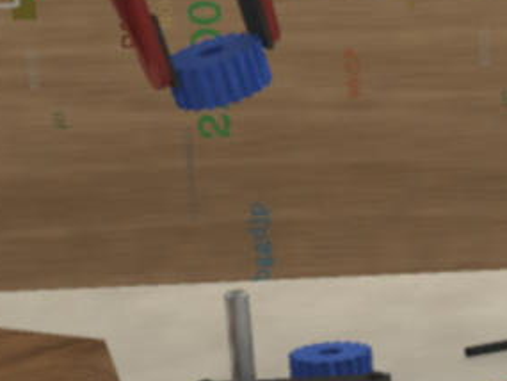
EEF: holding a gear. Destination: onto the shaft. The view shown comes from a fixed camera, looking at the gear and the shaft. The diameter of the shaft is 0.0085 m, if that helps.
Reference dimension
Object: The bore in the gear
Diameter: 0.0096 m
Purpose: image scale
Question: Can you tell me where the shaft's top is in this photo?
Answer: [236, 291]

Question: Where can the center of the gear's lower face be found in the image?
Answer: [224, 90]

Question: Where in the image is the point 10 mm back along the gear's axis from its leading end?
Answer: [215, 62]

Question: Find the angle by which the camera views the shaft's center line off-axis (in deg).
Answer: 78

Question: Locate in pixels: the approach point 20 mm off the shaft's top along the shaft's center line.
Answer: [231, 234]

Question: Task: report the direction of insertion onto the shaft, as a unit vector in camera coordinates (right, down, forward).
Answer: [0.05, 0.98, 0.21]

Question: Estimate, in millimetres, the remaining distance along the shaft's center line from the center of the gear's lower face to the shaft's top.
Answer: 69.9 mm

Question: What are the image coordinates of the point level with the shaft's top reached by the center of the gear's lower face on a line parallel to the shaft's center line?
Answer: [242, 298]

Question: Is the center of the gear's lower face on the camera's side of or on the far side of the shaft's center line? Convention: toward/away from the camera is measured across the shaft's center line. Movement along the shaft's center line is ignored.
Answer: camera's side

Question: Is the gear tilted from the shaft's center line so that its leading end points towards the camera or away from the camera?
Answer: away

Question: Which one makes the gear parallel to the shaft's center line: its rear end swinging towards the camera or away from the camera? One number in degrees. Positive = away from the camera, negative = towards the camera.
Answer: 14

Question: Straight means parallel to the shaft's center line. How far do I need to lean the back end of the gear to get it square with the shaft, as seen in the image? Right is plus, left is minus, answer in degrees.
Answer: 13°
